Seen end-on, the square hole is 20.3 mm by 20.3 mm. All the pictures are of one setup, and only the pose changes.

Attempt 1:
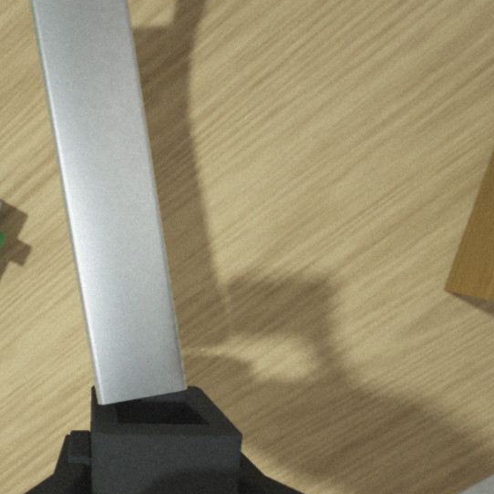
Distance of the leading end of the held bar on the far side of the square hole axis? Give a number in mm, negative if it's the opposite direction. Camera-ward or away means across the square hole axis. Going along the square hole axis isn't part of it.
-1.0

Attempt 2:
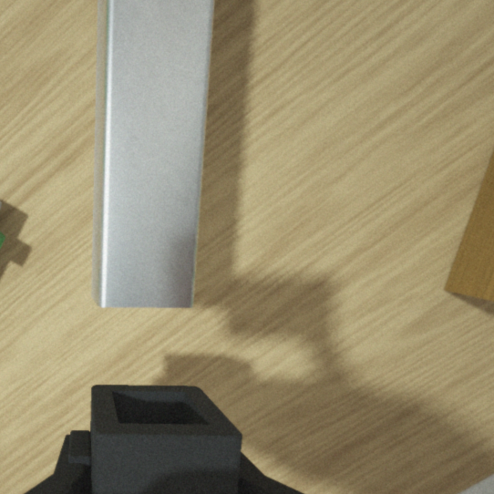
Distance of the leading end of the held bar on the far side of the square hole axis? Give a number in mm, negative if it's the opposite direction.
-3.2

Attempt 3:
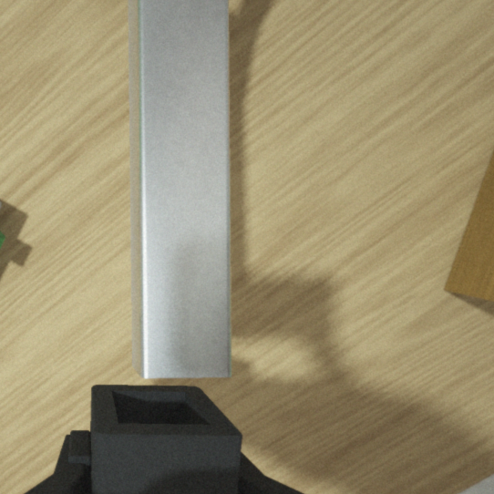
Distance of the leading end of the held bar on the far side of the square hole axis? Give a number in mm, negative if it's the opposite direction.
1.3

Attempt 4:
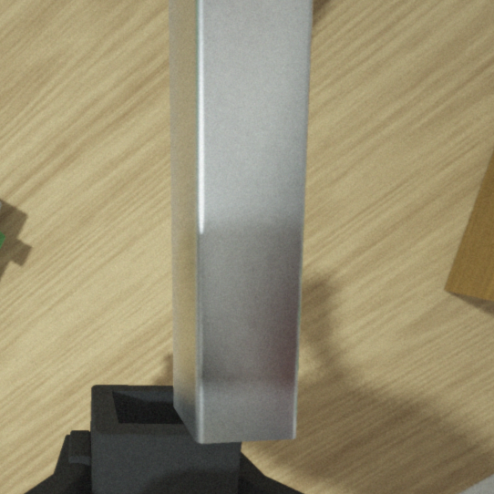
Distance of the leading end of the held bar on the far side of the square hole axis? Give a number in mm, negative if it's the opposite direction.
-4.8

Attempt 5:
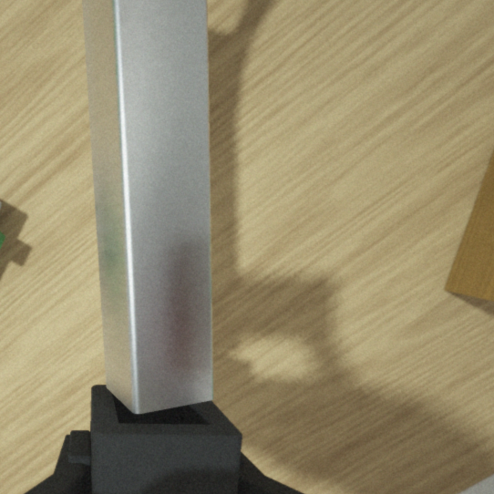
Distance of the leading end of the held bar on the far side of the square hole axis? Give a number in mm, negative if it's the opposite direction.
0.0

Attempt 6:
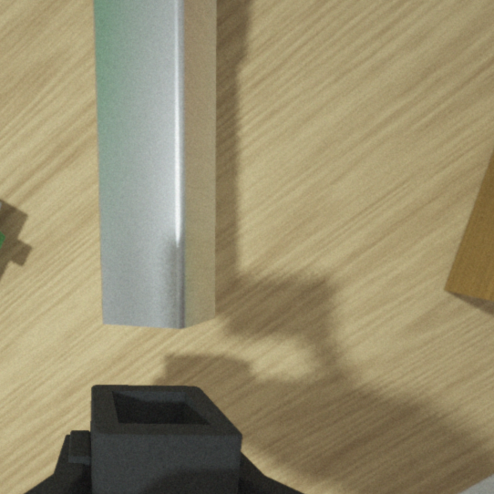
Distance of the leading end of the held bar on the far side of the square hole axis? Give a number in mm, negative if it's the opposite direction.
-1.9
